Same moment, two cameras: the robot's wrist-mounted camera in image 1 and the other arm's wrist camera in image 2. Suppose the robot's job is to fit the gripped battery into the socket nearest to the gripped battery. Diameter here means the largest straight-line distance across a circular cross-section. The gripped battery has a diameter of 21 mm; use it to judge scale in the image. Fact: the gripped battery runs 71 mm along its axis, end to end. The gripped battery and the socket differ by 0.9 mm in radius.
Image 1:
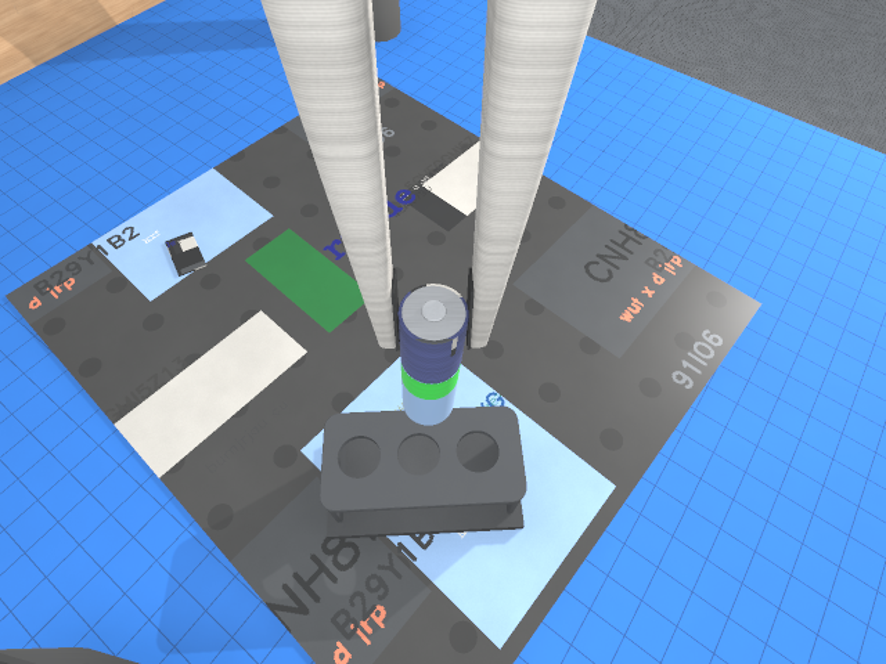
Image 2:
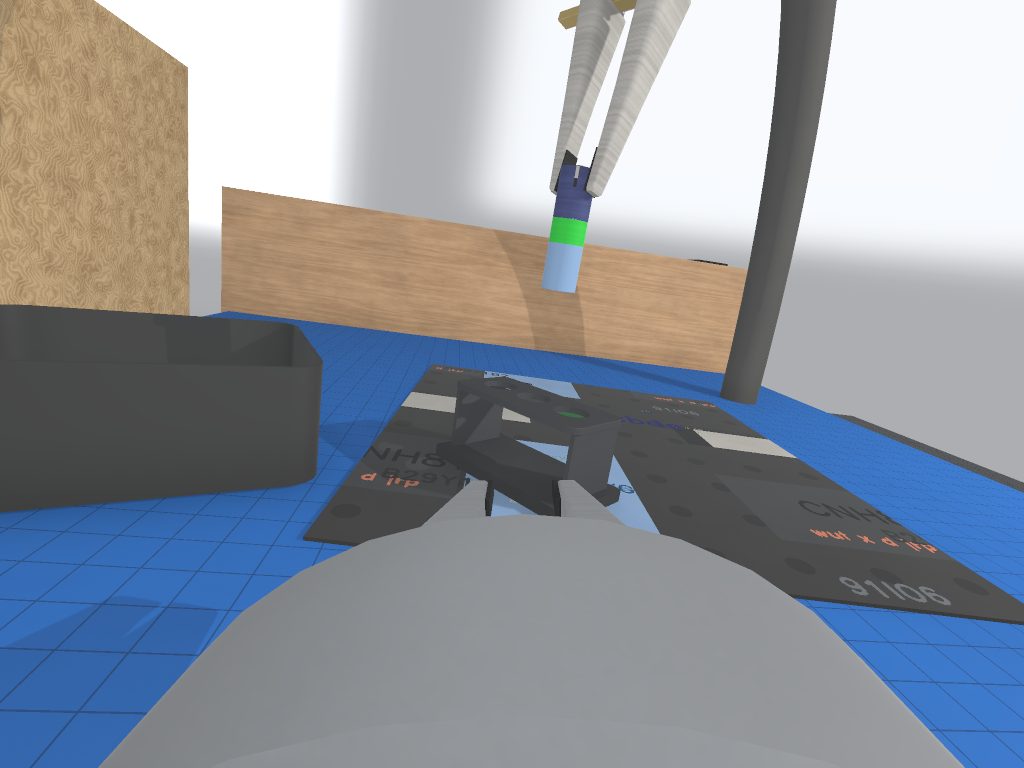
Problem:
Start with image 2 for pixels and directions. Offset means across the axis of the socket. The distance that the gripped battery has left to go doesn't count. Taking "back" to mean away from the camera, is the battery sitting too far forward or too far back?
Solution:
too far forward
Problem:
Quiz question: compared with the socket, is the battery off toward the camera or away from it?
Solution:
Toward it
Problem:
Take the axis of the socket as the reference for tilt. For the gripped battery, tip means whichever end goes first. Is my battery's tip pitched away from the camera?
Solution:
Yes.
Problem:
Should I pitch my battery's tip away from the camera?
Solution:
No.
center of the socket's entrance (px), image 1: (418, 453)
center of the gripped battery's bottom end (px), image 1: (428, 401)
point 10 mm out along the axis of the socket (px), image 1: (418, 447)
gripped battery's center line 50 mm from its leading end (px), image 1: (431, 344)
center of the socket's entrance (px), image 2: (533, 397)
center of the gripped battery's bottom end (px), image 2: (557, 290)
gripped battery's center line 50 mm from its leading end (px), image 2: (572, 204)
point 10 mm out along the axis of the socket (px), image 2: (536, 382)
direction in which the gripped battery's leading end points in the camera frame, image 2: [-0.15, 0.95, 0.26]
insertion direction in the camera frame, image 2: [-0.14, 0.96, 0.23]
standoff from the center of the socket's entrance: 71 mm
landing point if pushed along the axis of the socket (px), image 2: (540, 400)
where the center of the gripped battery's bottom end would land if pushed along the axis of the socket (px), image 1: (429, 453)
